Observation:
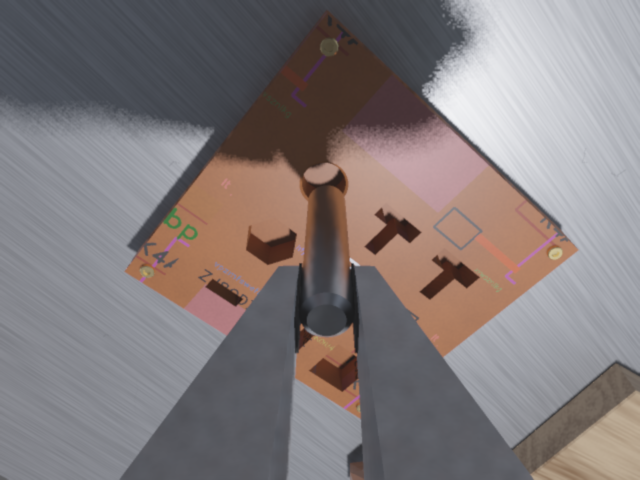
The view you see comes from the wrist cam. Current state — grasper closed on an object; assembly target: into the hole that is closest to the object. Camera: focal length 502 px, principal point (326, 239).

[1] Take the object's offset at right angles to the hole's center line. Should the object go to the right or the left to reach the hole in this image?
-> The left
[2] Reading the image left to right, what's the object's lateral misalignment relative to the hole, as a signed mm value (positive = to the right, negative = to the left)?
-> +0.8 mm
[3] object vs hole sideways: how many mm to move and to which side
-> 0.8 mm, left
